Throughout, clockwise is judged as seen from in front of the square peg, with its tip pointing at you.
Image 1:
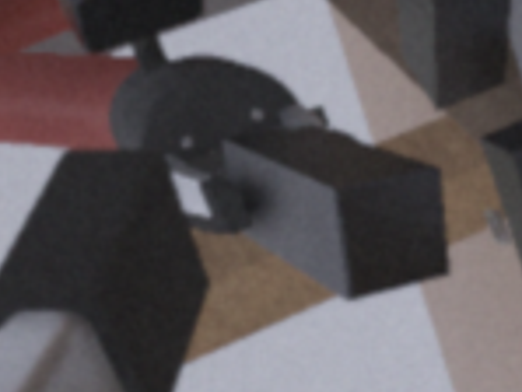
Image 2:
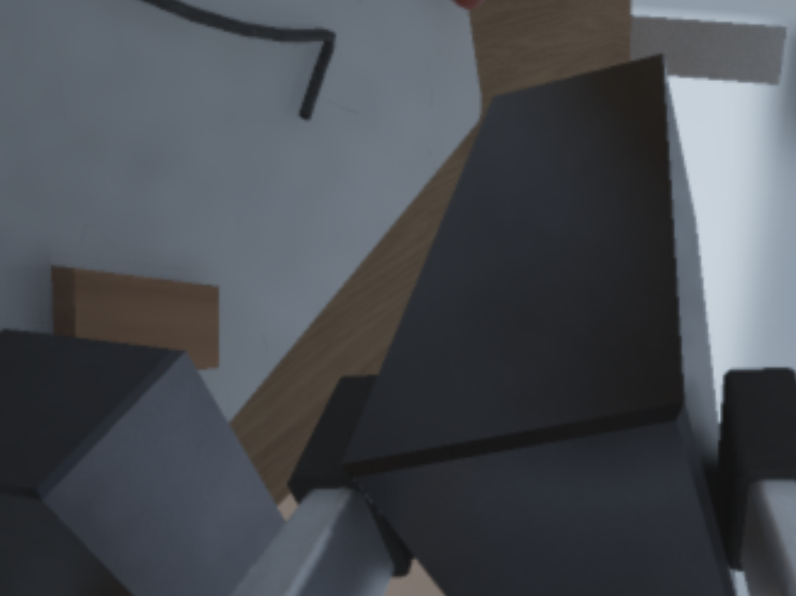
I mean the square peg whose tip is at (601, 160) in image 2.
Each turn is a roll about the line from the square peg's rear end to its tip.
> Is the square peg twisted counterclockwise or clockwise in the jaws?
clockwise

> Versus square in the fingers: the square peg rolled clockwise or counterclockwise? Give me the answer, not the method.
clockwise

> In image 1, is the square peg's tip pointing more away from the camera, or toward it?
toward

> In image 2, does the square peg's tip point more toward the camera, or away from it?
away
